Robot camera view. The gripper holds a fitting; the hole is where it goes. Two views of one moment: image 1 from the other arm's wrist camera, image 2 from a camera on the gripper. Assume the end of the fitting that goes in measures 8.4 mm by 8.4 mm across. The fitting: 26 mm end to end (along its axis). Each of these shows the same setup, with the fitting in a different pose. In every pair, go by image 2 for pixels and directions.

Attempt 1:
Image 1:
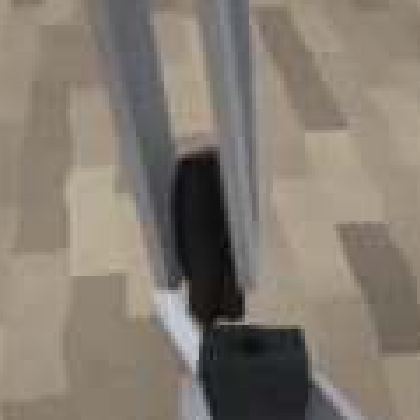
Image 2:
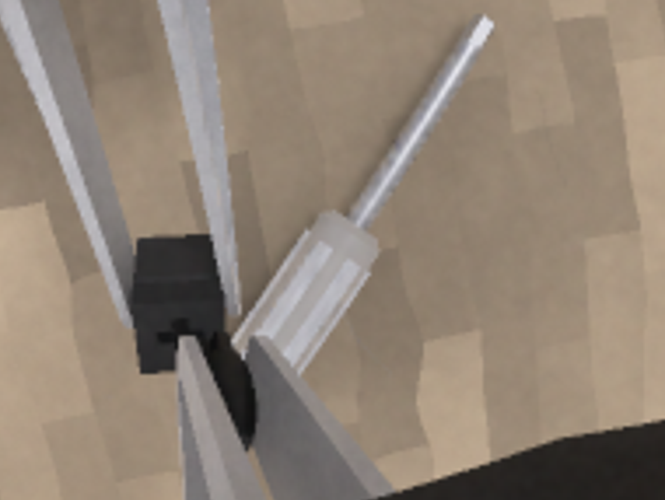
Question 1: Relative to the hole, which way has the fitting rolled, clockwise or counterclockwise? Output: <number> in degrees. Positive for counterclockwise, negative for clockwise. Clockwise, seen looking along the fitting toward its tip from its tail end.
-30
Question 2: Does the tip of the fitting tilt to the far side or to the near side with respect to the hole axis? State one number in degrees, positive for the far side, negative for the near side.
0
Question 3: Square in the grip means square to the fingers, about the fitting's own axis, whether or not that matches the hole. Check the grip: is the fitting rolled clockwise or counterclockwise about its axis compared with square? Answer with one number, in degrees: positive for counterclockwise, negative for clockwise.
-23
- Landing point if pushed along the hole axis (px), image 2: (212, 327)

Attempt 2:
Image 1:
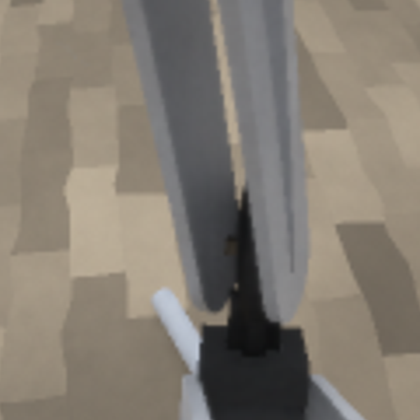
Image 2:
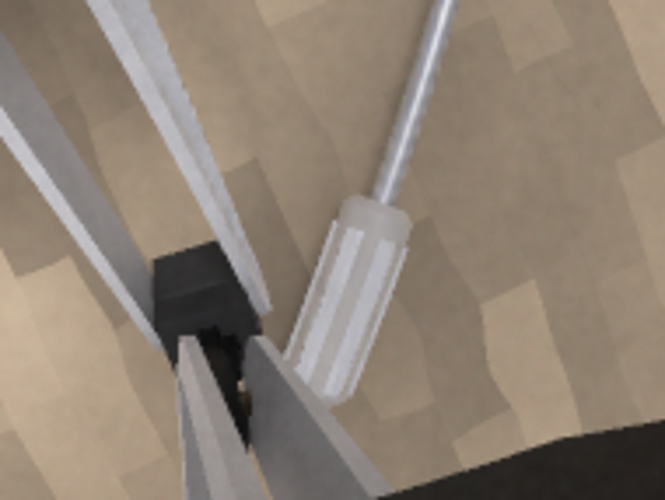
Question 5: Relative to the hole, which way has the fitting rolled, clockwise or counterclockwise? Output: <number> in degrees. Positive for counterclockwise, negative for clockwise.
0
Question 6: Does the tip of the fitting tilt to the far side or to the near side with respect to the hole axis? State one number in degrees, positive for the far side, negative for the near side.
0
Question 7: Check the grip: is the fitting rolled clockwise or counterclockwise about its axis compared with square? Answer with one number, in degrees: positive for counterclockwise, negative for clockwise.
+21
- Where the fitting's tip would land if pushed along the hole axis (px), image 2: (214, 348)

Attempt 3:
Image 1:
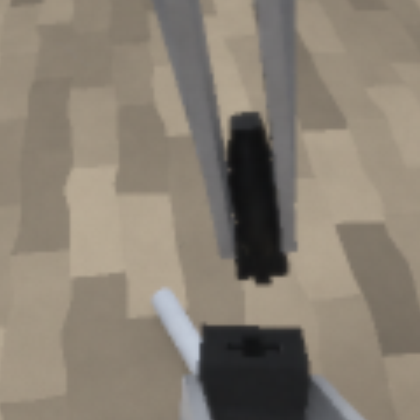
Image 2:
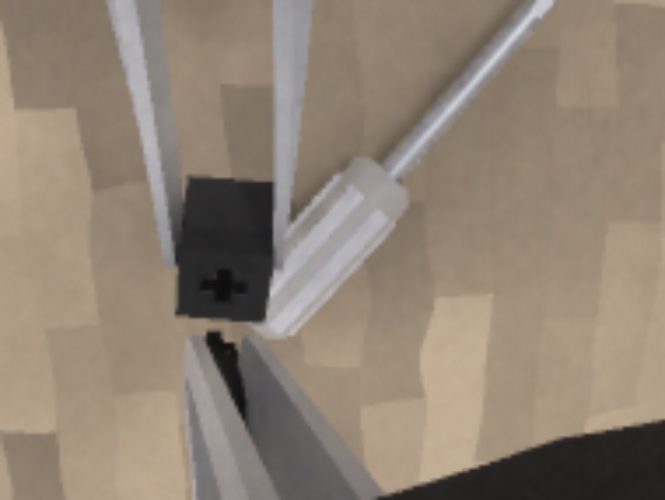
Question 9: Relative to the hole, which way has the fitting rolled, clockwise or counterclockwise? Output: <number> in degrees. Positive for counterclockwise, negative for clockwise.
-1
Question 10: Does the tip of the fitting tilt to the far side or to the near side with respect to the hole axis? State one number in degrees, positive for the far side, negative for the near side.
+8
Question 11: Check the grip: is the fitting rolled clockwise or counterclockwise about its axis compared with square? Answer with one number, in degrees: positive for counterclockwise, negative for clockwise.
0
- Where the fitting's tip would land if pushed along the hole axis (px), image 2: (214, 305)
